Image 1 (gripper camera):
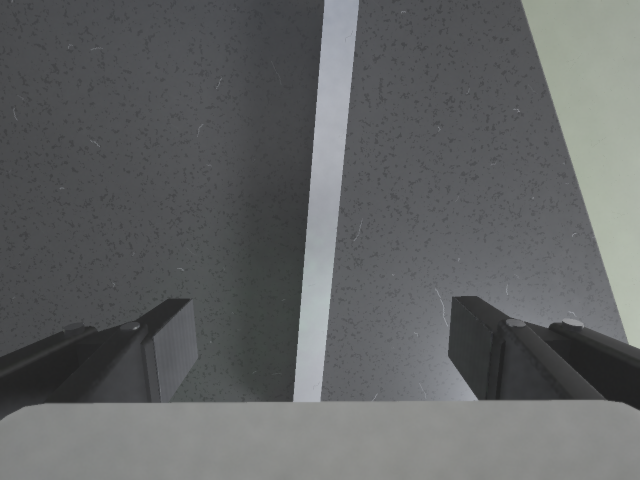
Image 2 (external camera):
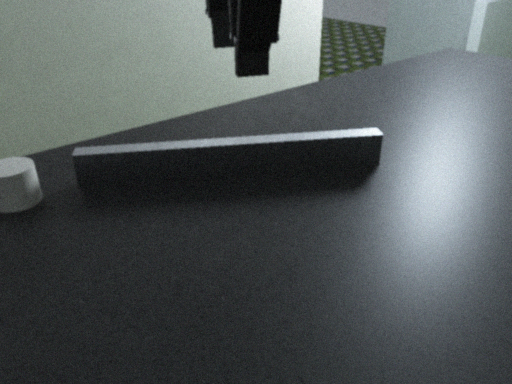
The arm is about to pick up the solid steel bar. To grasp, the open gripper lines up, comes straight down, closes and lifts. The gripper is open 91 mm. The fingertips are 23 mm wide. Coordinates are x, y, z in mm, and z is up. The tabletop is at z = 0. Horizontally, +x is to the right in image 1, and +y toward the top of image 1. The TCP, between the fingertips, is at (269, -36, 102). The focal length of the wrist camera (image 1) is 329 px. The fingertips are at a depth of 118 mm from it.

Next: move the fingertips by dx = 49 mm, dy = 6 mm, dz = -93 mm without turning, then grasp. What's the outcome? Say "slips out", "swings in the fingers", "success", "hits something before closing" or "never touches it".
hits something before closing
